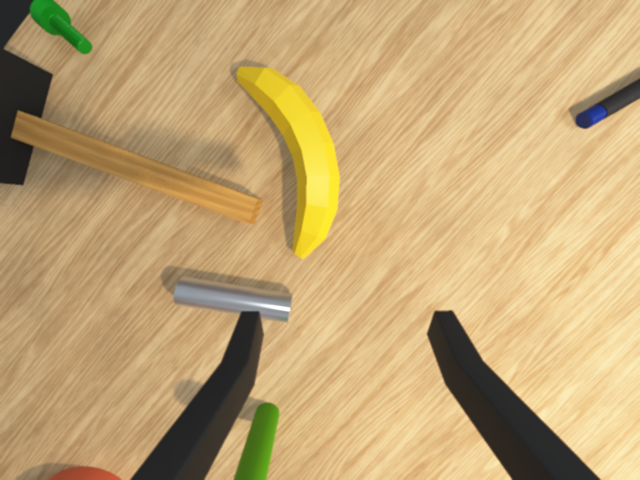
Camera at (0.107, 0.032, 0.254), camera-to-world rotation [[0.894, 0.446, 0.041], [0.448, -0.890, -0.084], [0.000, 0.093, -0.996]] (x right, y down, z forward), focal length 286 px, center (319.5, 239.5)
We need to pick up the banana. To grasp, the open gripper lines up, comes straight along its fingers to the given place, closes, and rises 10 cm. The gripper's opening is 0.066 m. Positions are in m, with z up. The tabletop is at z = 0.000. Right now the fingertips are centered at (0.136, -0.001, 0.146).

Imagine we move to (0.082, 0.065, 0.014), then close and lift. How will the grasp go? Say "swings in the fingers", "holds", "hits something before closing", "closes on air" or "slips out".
holds

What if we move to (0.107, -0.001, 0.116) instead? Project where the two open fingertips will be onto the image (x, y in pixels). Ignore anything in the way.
(222, 275) and (356, 275)

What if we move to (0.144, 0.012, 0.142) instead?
(297, 300) and (461, 300)
